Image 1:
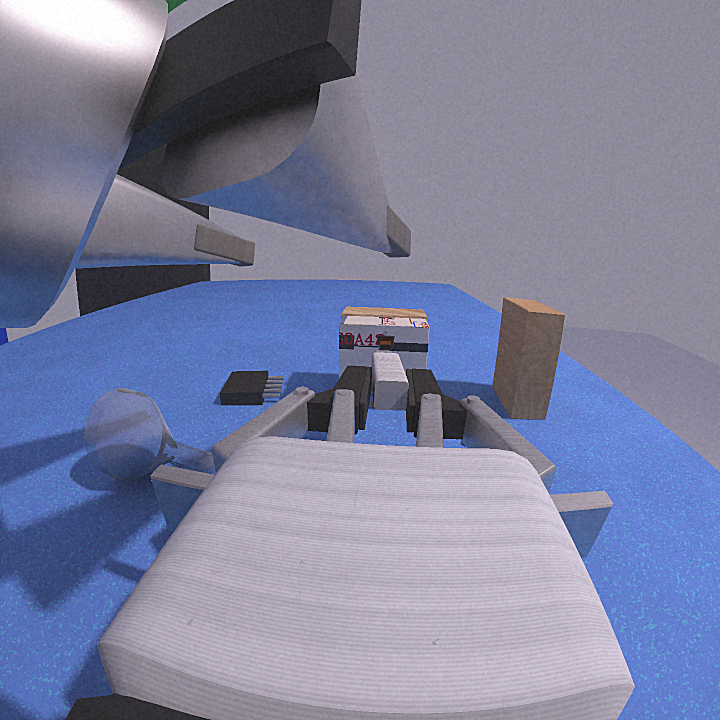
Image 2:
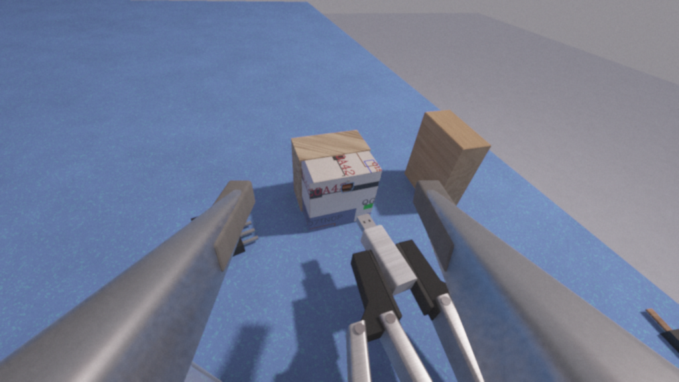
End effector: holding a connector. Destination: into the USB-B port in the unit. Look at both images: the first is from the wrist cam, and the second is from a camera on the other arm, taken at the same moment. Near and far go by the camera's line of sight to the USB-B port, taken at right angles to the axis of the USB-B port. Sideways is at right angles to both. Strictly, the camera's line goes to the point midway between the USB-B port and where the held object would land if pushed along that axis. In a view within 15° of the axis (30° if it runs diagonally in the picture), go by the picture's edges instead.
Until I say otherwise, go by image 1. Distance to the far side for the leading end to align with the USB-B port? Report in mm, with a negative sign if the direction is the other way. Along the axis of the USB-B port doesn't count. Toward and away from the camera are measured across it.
+0.5
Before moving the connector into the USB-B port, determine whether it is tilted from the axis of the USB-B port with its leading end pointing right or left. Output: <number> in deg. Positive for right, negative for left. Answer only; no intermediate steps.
-4.3
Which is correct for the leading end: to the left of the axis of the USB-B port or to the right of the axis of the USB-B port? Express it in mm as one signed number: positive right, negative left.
-1.2
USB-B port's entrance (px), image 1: (385, 343)
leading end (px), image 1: (383, 357)
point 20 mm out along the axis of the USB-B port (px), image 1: (385, 353)
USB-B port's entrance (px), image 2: (347, 187)
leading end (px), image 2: (361, 218)
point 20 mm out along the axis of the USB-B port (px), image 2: (358, 208)
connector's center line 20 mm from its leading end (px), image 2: (377, 243)
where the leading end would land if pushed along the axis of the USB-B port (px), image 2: (345, 187)
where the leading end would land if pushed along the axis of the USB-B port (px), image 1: (383, 342)
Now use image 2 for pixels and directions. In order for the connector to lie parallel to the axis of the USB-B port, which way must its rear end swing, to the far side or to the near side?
near side
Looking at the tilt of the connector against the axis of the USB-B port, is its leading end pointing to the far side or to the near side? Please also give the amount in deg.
near side, 1.8 deg
